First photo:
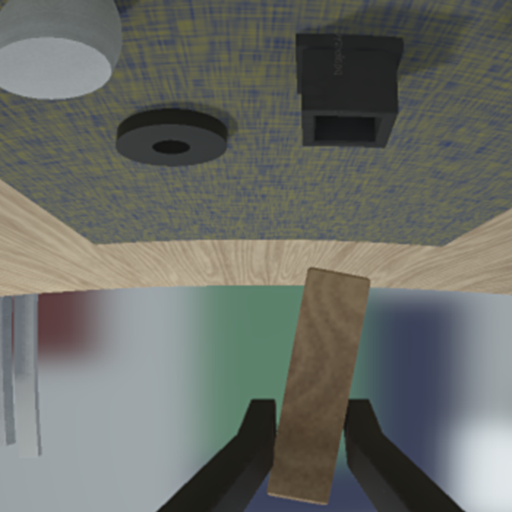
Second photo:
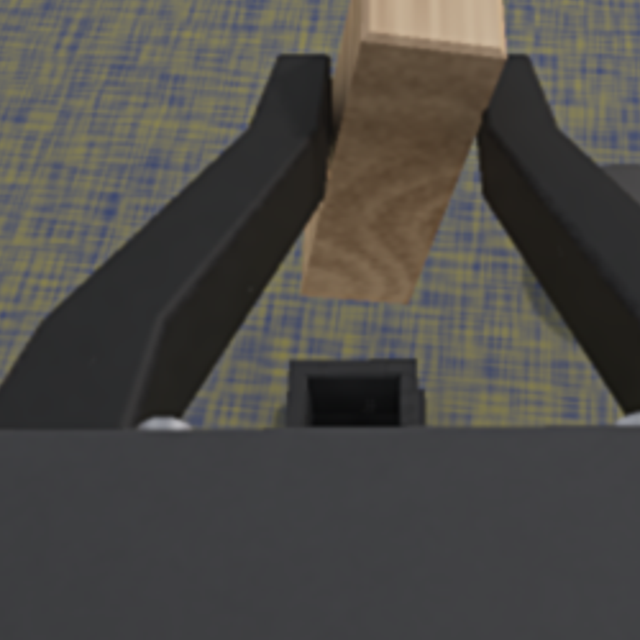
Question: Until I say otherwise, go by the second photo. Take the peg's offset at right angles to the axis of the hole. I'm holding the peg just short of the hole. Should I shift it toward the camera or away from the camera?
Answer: I should shift it toward the camera.

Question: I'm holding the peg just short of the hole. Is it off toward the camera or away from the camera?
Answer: It's off away from the camera.

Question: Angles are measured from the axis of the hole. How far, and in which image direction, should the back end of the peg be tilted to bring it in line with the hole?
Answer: 10.6° to the left

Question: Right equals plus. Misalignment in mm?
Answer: 3.3 mm

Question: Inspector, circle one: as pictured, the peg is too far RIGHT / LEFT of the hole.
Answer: Right

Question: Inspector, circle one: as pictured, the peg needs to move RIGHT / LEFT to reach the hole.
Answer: Left
